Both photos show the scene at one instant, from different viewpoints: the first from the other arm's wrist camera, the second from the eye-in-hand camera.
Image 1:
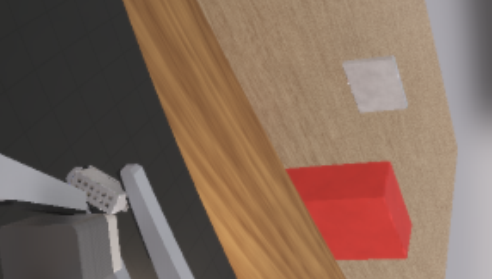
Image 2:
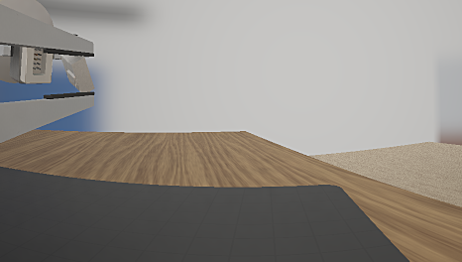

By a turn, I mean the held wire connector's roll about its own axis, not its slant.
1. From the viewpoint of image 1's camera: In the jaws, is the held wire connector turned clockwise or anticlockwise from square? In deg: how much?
Clockwise, 30.6 degrees
